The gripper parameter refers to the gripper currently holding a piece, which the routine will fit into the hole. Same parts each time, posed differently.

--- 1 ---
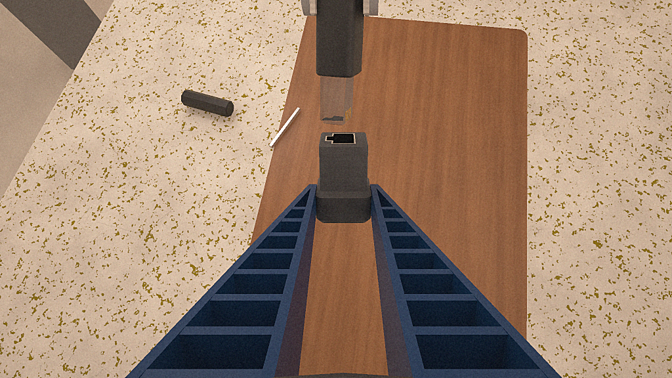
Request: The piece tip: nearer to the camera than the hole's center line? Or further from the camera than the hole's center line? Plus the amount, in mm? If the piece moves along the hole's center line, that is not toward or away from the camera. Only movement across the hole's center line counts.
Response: Nearer, 0.6 mm

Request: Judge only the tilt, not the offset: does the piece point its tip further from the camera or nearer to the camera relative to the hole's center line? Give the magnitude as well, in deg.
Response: Further, 1°

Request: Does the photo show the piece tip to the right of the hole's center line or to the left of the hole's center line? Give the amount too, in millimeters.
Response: Left, 1.8 mm

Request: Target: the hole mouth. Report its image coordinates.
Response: [343, 138]

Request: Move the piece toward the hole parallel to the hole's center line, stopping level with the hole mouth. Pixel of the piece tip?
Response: [338, 138]

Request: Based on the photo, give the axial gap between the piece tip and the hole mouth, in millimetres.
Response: 6.3 mm

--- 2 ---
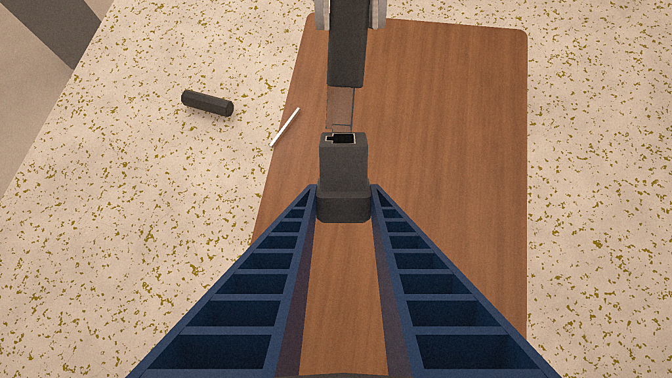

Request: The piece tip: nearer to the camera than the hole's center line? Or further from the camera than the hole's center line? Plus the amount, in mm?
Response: Further, 3.8 mm

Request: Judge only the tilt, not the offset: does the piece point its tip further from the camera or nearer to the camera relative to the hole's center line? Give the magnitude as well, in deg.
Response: 0°

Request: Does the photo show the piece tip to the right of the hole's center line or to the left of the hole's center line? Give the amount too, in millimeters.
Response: Left, 0.6 mm

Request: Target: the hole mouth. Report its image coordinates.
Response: [343, 138]

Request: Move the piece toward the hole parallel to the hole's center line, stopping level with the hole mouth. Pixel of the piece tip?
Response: [341, 135]

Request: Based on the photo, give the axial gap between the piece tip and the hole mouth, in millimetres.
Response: 2.5 mm
